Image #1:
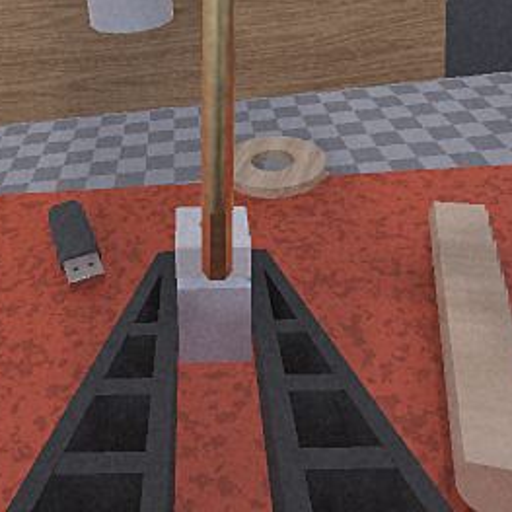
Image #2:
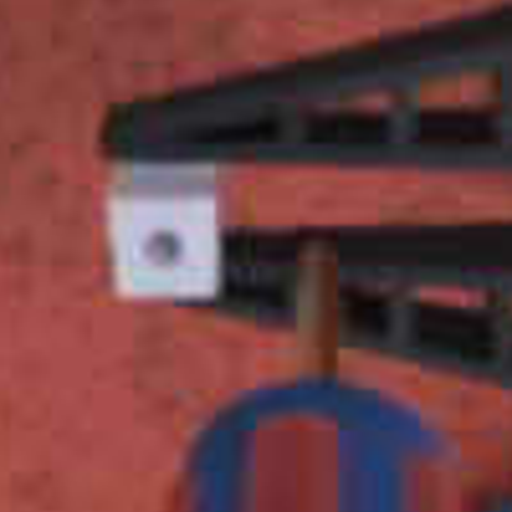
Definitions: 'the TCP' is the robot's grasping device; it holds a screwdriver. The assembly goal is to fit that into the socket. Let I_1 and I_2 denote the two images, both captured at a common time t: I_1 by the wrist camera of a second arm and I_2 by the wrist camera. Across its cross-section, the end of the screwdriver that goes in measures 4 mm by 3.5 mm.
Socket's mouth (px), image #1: (211, 224)
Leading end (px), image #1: (216, 273)
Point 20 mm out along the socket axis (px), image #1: (209, 108)
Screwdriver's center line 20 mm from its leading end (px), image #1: (218, 133)
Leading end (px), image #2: (319, 257)
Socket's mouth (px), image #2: (163, 248)
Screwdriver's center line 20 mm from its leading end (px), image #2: (318, 350)
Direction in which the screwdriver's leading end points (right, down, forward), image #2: [0.04, -0.33, 0.94]
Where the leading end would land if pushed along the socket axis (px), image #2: (318, 243)
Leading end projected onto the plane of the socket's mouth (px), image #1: (217, 293)
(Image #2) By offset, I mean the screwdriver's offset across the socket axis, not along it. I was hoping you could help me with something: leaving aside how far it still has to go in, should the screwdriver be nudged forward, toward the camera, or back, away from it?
back
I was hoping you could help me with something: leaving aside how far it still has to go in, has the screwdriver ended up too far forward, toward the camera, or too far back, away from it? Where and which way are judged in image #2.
forward
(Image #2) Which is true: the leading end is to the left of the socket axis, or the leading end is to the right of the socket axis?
Right
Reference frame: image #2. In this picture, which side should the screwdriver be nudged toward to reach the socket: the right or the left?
It should be nudged toward the left.
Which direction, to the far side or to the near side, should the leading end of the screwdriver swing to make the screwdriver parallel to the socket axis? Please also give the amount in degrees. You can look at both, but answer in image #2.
1.5° to the near side
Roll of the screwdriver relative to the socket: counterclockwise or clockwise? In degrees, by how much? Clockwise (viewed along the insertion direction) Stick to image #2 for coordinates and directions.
Can't tell exactly from this view: somewhere between 6.0° clockwise and 25.0° counterclockwise. I'd look again from closer, or from another side.
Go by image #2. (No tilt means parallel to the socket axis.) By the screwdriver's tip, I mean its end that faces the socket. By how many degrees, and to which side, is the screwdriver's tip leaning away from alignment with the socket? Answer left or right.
2.3 degrees, right
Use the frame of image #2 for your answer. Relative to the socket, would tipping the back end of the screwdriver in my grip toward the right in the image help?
Yes
